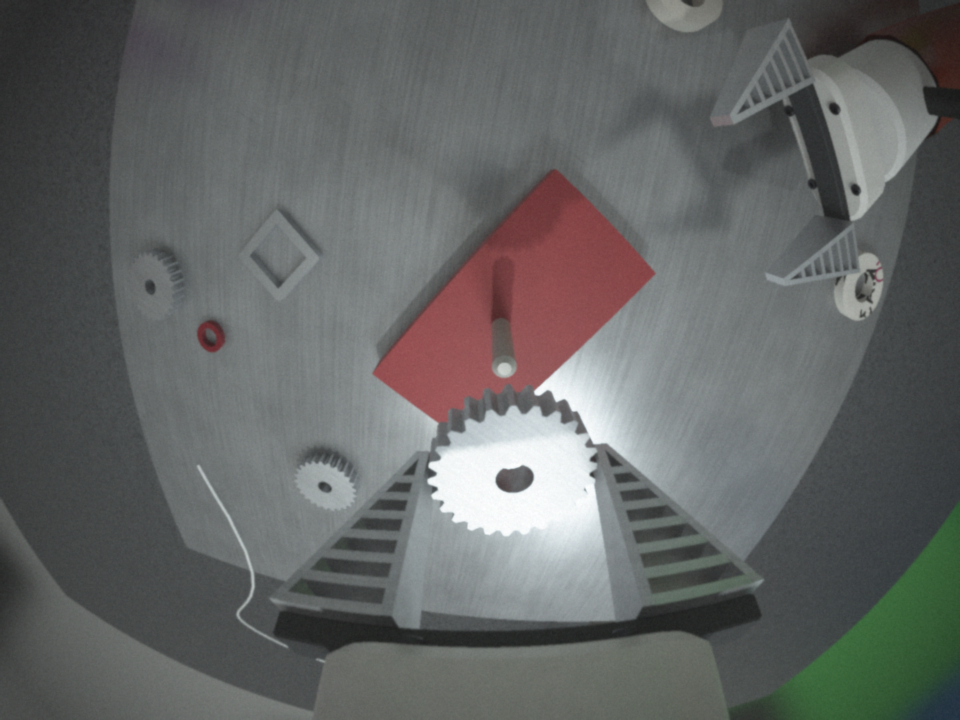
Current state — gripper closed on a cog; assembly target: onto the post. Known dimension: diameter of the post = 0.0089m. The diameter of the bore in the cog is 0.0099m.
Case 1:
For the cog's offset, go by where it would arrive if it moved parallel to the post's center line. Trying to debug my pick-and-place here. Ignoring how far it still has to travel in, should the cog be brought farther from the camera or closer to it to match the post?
Closer
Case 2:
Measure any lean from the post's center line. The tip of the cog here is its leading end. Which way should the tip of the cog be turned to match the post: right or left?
Right
